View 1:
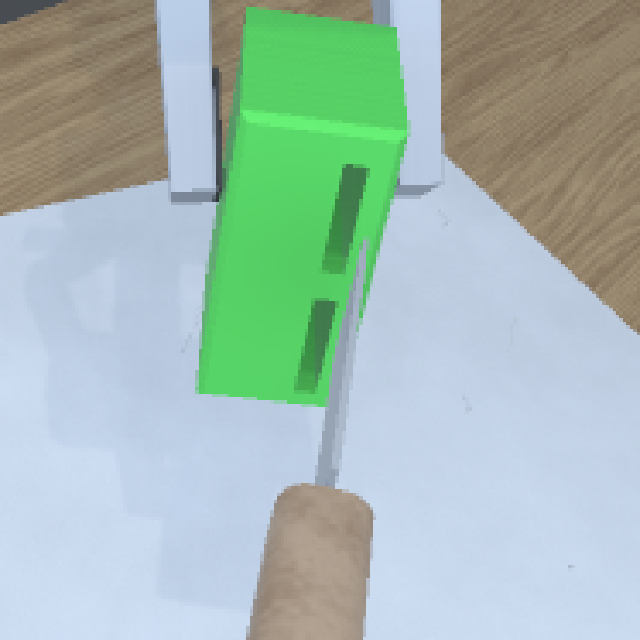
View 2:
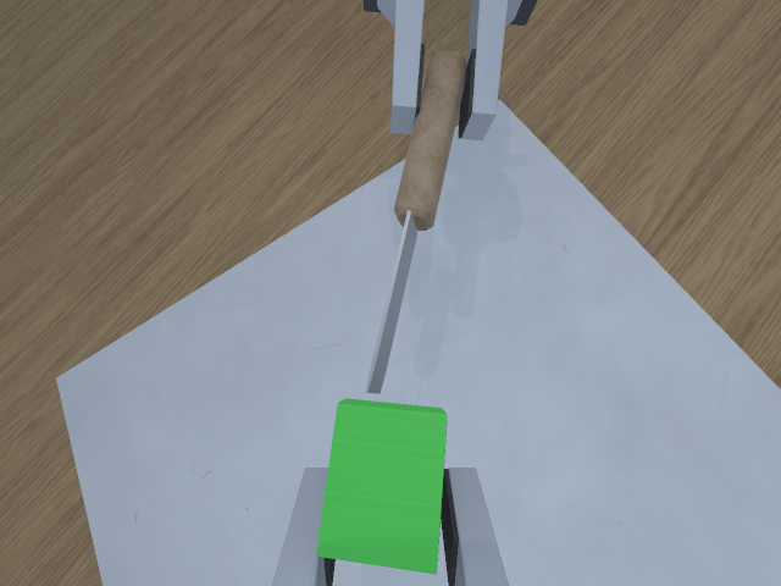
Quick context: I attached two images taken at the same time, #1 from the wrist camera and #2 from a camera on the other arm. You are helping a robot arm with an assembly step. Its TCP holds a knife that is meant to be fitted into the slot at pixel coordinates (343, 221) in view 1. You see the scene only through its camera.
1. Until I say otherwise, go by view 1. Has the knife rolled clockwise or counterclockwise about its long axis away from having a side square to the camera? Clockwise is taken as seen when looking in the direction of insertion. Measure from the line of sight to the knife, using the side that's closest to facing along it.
clockwise
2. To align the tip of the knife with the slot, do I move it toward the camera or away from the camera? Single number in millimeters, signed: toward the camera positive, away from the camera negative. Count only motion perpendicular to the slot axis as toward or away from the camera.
+11.1
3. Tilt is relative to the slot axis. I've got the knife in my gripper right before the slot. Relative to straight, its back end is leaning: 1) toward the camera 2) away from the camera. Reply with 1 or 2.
1
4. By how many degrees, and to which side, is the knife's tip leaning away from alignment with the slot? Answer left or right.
6.0 degrees, right
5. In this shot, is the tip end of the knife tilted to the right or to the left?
It's tilted to the right.
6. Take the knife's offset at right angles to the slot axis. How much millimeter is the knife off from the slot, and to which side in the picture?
1.1 mm to the right
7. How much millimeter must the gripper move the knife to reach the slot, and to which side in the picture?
1.1 mm to the left
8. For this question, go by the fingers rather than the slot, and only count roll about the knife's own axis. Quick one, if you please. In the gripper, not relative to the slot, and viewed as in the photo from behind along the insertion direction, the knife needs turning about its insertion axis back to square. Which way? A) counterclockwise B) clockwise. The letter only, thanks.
A
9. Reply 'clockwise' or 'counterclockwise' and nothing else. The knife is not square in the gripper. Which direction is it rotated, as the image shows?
clockwise
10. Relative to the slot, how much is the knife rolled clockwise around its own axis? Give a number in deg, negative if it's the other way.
+1.6
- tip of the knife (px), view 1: (353, 286)
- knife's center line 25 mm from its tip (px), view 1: (341, 368)
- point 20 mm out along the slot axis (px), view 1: (347, 294)
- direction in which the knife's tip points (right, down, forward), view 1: [0.13, -0.50, 0.86]
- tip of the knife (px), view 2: (373, 393)
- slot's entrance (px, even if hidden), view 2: (377, 406)
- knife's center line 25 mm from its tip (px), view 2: (390, 321)
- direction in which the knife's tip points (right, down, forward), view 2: [-0.22, 0.96, -0.19]
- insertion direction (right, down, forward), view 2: [-0.11, 0.94, -0.31]
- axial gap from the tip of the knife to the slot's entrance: 5.0 mm
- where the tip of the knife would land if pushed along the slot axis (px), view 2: (371, 408)
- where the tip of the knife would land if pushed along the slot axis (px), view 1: (352, 268)
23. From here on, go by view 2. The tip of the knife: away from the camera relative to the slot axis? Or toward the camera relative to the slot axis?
away
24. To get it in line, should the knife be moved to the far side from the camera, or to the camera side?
To the camera side, 11.0 mm.
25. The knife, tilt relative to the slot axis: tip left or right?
left
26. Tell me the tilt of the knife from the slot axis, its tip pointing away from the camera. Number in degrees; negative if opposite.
+7.2
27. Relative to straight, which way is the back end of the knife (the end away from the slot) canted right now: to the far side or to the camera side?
Camera side
